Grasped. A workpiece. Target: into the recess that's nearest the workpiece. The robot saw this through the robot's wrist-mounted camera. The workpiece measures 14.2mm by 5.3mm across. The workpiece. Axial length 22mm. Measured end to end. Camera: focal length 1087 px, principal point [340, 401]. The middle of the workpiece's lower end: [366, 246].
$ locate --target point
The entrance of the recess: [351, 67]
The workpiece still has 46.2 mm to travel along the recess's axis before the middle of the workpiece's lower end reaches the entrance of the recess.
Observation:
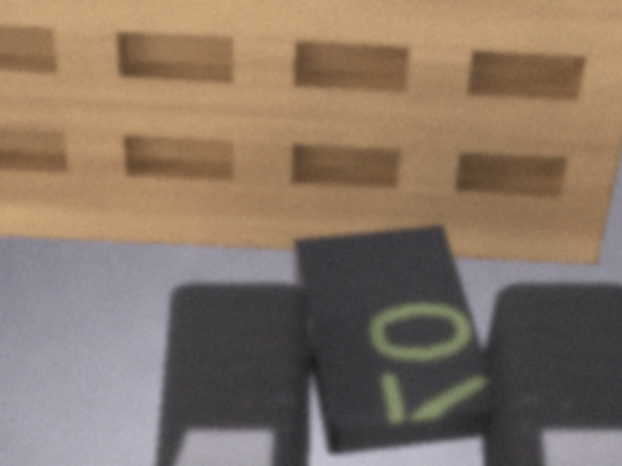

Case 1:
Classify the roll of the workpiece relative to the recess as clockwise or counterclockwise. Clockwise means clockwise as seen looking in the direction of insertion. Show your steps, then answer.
Across its leading end, its midline runs from [300, 253] to [430, 240]
Matched to the recess, that would run from [300, 250] to [430, 242]
So it's rolled about 3° counterclockwise
Answer: Counterclockwise
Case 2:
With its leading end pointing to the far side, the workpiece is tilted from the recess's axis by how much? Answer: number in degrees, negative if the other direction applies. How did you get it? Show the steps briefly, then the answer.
Leading end at [366, 246]
20 mm back along its center line: [408, 411]
If it were straight, that would be at [369, 365]
The difference has a component of 54.1 px to the far side
At about 9.85 px/mm, that's 54.1 / 9.85 = 5.5 mm
Its tail end leans asin(5.5 / 20) = 16° that way, so its leading end points to the near side
Answer: -16
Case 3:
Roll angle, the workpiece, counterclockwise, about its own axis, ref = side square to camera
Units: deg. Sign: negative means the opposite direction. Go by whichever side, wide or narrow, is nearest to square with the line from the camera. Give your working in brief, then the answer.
Across its leading end, its midline runs from [300, 253] to [430, 240]
Square to the camera, that would run from [302, 263] to [430, 229]
So it's rolled about 13° clockwise
Answer: -13
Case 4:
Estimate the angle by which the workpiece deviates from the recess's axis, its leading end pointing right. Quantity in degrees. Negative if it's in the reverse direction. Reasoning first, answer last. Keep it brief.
Leading end at [366, 246]
20 mm back along its center line: [408, 411]
If it were straight, that would be at [369, 365]
The difference has a component of 38.9 px right
At about 12.16 px/mm, that's 38.9 / 12.16 = 3.2 mm
Its tail end leans asin(3.2 / 20) = 9° that way, so its leading end points left
Answer: -9
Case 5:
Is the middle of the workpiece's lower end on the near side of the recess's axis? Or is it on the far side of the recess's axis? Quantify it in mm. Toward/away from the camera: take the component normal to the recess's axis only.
Far side, 1.2 mm
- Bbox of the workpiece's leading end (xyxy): [300, 225, 432, 267]
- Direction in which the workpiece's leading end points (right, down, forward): [-0.16, -0.78, 0.60]
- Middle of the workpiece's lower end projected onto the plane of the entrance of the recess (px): [361, 76]
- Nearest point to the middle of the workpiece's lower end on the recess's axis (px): [352, 235]
